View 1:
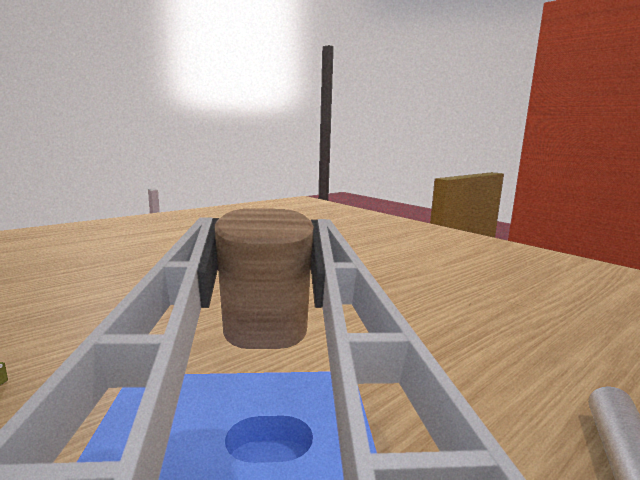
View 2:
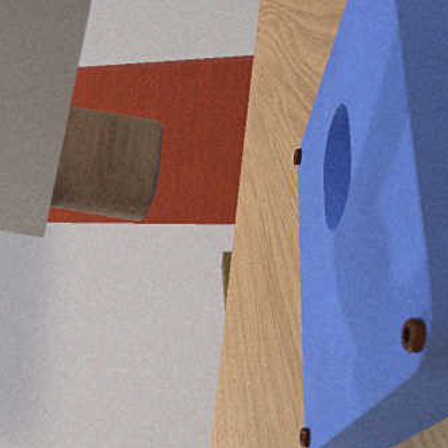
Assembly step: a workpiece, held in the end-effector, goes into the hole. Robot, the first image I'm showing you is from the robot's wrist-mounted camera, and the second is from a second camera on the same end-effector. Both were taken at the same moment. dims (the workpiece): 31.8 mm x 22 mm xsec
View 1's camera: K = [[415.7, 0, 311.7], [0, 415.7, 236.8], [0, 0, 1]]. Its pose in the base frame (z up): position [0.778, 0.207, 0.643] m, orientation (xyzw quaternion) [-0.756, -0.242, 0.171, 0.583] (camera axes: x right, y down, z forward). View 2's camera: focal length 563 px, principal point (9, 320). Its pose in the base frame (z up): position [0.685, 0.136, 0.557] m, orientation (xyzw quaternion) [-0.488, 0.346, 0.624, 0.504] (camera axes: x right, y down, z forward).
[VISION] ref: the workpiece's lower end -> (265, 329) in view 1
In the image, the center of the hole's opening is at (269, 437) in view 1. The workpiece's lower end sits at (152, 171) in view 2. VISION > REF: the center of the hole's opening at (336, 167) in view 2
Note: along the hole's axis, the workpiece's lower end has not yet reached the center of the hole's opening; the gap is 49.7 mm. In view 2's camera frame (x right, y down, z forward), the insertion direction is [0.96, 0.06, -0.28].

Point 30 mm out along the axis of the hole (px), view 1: (269, 373)
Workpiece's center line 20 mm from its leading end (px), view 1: (265, 288)
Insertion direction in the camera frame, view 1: [-0.02, 0.97, 0.26]
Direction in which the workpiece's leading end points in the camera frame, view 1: [-0.05, 0.86, 0.51]
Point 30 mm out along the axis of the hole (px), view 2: (221, 169)
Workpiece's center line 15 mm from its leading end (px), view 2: (103, 163)
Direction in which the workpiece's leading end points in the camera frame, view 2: [0.98, 0.18, -0.04]
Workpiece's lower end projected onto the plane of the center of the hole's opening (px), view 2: (337, 169)
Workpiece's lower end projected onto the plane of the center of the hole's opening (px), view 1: (266, 439)

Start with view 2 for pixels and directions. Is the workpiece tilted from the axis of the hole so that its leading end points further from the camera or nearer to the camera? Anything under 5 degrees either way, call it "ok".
Further

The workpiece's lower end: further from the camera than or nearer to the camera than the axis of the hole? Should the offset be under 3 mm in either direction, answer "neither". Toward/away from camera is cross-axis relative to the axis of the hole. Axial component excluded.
neither

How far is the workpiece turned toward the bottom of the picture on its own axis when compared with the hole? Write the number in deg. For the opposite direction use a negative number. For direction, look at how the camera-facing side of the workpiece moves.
0

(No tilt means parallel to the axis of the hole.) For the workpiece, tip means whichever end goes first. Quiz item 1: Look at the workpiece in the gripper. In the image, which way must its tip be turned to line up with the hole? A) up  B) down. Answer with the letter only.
A

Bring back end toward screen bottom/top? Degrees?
Toward screen bottom, 10°

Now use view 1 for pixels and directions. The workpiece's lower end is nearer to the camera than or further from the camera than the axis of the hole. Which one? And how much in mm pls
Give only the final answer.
0.9 mm nearer

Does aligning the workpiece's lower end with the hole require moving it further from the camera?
Yes

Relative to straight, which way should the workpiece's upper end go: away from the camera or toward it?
Its upper end should go away from the camera.

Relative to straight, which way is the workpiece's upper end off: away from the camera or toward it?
Its upper end is off toward the camera.
